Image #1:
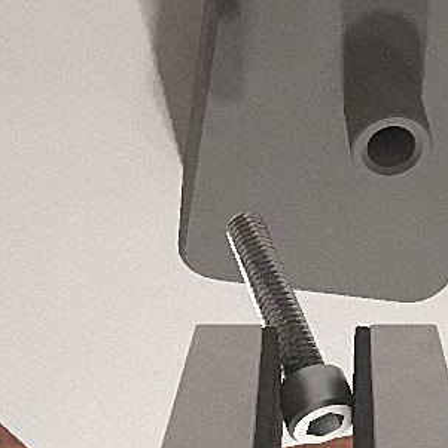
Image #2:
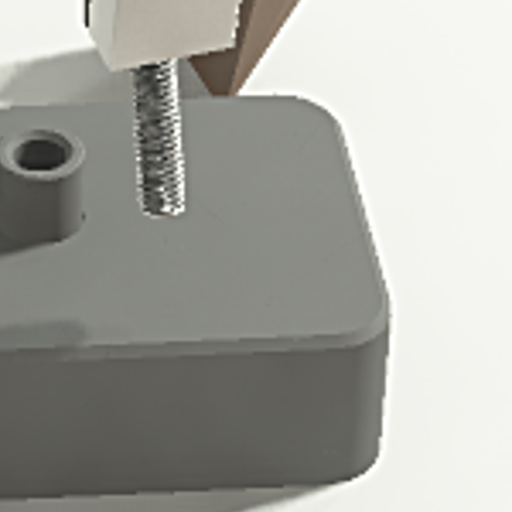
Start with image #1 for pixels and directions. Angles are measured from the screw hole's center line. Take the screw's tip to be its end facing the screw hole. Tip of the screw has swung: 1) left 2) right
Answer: 1

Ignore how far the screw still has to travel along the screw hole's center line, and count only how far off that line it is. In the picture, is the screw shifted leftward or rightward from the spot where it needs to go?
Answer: It's shifted leftward.

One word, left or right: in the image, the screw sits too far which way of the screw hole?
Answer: left

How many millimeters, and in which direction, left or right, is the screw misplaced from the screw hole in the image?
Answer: 23 mm, left

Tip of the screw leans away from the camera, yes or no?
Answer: No

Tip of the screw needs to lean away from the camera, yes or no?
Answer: Yes

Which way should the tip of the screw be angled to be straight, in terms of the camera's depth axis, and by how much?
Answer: Away from the camera, 2°

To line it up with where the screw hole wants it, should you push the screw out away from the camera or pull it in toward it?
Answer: Pull in
